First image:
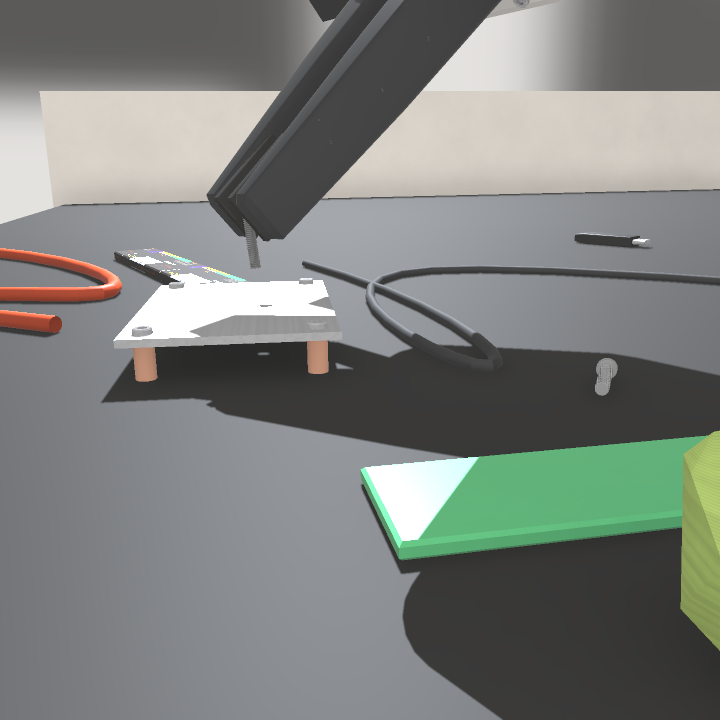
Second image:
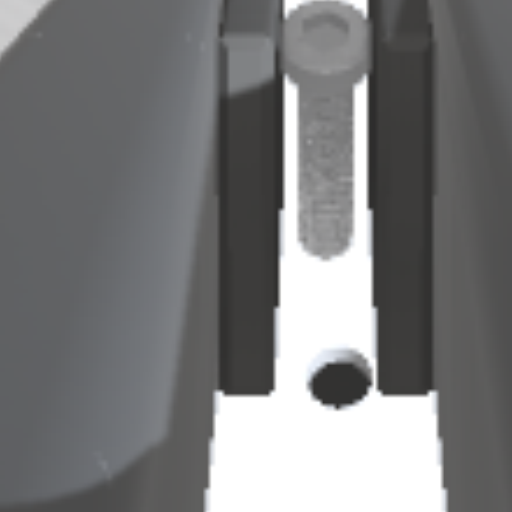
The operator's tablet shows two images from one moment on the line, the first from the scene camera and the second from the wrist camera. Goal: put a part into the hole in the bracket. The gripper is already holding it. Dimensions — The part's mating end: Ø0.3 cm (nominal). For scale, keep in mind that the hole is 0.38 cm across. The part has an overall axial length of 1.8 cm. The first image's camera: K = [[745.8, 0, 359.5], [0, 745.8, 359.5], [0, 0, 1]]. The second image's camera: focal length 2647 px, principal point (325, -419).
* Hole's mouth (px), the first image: (265, 305)
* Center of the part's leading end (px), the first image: (255, 267)
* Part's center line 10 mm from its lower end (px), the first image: (249, 230)
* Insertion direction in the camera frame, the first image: [0.01, 0.96, 0.27]
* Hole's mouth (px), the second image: (339, 376)
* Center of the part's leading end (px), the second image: (325, 237)
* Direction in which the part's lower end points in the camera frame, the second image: [0.00, 0.74, 0.67]
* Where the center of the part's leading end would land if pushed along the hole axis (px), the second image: (331, 329)
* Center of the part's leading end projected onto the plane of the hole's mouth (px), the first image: (257, 307)
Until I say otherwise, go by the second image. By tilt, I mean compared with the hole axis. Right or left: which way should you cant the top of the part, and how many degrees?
Left, 2 degrees
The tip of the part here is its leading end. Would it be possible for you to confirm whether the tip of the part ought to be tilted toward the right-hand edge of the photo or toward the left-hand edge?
It ought to be tilted toward the right-hand edge.
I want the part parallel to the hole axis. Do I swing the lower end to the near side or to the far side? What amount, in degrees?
Far side, 6 deg
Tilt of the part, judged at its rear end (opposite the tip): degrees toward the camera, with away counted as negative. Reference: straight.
-6°
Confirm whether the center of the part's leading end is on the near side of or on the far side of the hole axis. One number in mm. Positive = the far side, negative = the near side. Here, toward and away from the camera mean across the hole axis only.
3
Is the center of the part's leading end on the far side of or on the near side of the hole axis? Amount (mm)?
Far side, 3 mm
